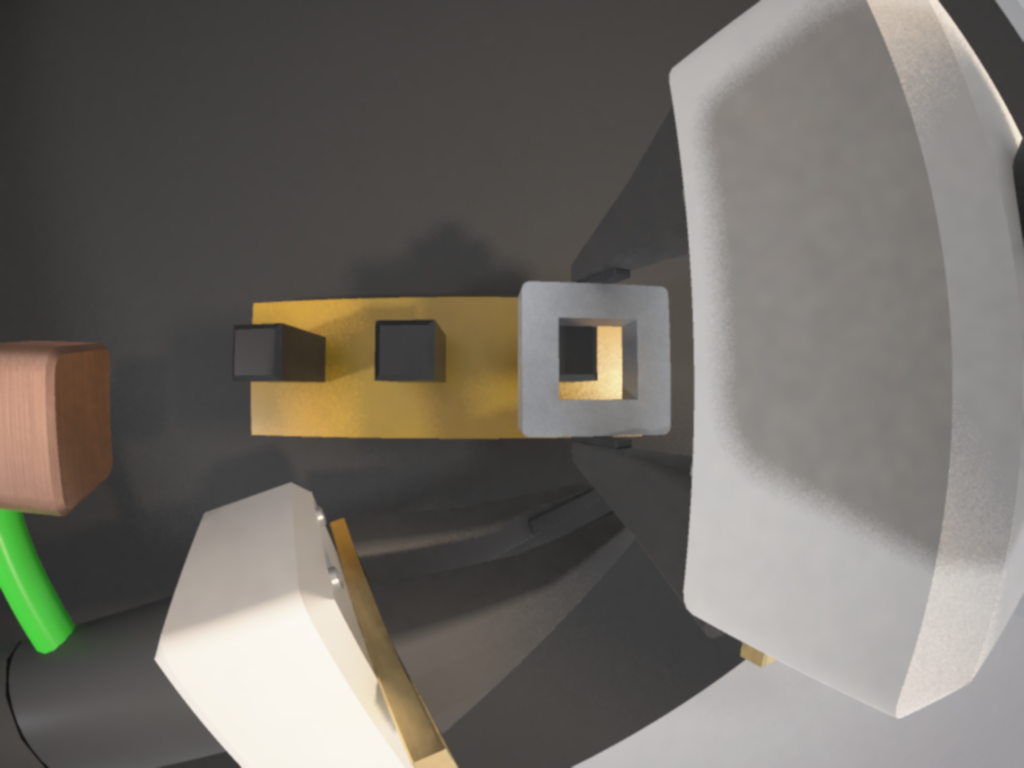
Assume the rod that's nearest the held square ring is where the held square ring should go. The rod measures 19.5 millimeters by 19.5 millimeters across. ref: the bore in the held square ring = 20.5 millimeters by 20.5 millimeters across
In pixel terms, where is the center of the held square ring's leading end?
(586, 362)

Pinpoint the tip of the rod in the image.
(569, 349)

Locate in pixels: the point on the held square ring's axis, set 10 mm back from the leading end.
(595, 360)

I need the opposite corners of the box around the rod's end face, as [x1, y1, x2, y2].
[544, 325, 593, 374]

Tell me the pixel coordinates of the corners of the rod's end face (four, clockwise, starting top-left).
(544, 325), (592, 326), (593, 374), (545, 374)

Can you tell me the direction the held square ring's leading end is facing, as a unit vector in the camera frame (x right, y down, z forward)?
[-0.06, 0.01, 1.00]

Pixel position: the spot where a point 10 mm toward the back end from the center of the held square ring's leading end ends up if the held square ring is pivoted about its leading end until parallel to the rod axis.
(595, 360)

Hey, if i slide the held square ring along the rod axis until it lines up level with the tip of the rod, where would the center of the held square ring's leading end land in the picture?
(574, 365)

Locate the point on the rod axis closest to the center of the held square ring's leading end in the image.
(580, 344)

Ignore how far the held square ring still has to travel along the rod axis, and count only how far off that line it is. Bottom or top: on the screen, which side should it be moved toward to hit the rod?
top

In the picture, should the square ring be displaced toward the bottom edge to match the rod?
No

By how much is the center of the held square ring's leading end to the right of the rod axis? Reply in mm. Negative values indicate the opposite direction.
1.6

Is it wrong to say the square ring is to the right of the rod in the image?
No

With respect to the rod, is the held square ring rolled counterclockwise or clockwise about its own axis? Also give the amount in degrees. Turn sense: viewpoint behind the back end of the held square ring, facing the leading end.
0 degrees

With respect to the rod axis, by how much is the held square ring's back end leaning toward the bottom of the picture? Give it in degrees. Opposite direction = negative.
-1
